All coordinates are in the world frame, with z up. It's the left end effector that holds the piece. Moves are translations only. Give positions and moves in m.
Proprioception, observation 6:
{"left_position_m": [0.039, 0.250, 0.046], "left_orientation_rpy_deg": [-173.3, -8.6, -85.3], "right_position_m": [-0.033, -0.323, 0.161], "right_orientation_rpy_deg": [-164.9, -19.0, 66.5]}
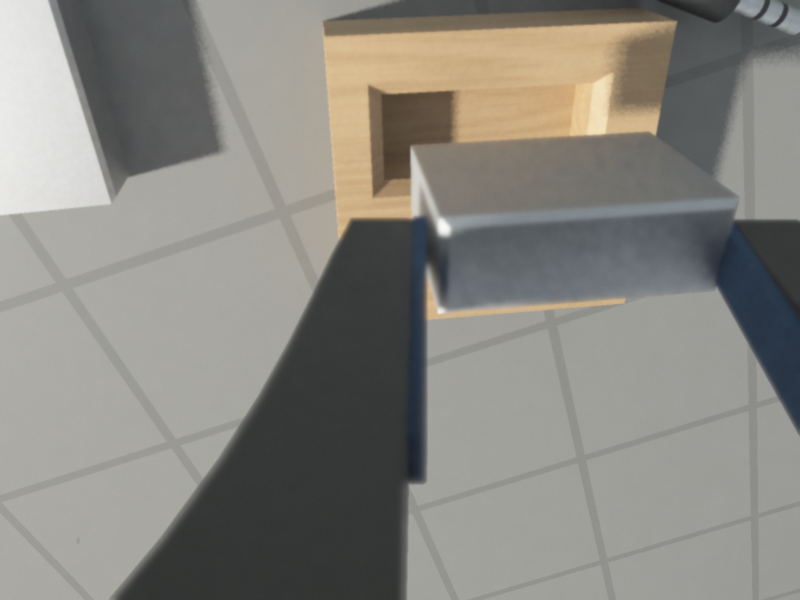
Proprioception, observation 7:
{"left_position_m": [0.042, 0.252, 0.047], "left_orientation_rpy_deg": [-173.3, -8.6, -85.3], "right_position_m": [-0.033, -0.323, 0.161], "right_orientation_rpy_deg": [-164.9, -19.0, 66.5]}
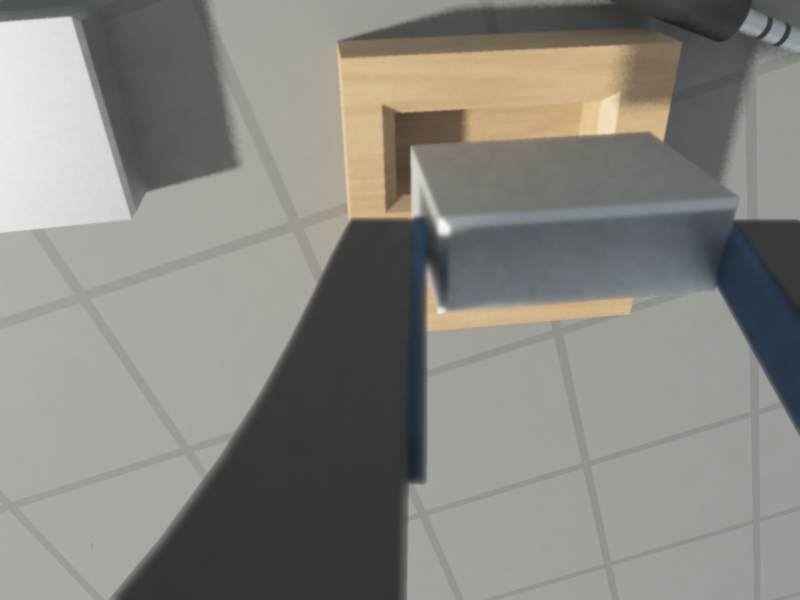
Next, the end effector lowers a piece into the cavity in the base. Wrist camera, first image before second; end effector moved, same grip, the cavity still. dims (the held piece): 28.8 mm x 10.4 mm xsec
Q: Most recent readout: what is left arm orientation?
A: [-173.3, -8.6, -85.3]
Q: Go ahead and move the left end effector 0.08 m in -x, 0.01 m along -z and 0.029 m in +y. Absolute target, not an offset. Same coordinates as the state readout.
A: [-0.038, 0.281, 0.037]
